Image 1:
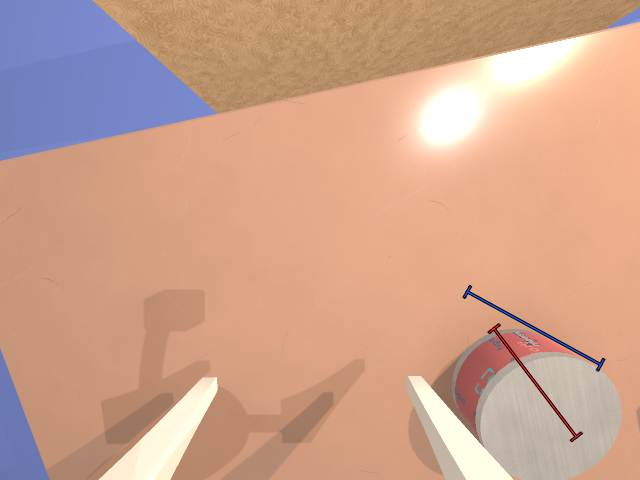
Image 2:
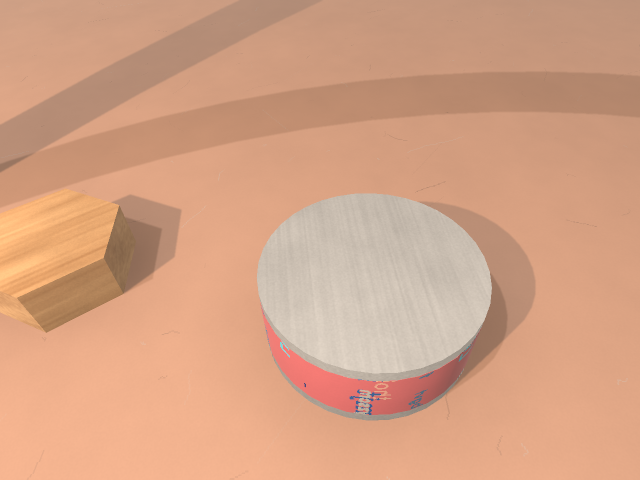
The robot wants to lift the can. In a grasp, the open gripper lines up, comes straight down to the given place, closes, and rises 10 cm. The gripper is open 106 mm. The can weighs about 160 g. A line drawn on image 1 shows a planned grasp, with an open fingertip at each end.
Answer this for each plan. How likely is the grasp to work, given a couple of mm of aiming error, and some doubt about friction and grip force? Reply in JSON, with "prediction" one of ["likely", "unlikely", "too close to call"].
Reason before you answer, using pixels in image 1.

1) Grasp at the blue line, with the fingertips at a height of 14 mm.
Open fingertips: (467, 291) and (600, 364)
Way in: clear.
The fingers overlap it by 21 mm from their tips.
They only catch its edge, so the first finger pushes it aside.
Answer: {"prediction": "unlikely"}
